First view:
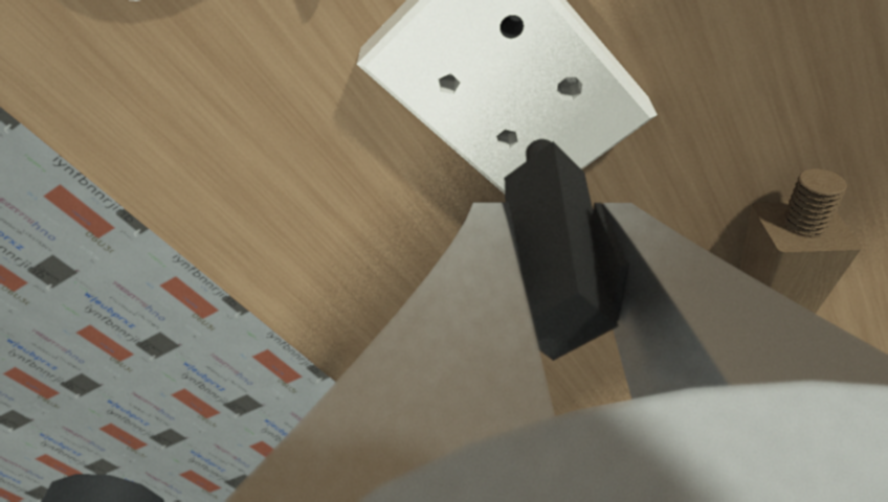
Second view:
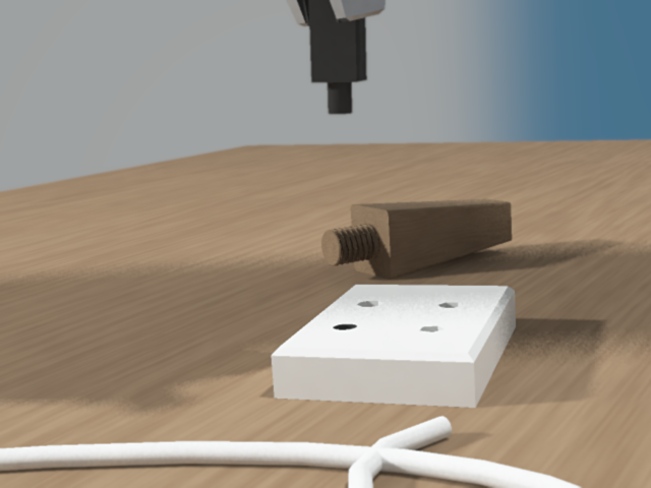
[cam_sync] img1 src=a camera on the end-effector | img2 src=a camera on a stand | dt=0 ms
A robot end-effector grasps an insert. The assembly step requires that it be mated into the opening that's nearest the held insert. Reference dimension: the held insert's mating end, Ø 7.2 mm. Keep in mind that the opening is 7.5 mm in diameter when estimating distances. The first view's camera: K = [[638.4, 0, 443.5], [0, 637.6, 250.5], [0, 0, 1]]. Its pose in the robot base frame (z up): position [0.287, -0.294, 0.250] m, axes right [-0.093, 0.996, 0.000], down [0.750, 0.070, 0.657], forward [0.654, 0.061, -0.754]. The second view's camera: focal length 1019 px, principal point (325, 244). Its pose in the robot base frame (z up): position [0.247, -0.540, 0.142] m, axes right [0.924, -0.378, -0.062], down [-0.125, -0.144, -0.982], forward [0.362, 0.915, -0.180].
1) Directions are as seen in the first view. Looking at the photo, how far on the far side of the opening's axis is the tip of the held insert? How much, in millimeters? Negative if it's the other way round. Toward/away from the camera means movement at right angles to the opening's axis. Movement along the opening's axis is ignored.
3.9

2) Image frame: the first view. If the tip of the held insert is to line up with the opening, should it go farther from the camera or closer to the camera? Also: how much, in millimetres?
Closer, 3.9 mm

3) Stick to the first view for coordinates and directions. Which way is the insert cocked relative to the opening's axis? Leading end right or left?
Right

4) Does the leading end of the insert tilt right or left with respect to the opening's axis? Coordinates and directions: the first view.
Right
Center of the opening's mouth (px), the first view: (511, 26)
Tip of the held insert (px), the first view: (540, 151)
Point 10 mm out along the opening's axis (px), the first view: (514, 40)
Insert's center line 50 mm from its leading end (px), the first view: (563, 315)
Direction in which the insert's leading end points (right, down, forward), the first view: [0.04, -0.67, 0.74]
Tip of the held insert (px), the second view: (340, 113)
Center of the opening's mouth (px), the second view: (345, 326)
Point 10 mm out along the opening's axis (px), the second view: (343, 294)
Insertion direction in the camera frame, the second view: [0.06, 0.98, 0.18]
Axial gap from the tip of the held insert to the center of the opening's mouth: 63.1 mm
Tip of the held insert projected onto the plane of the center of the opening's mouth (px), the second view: (352, 323)
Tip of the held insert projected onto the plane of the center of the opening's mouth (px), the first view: (516, 38)
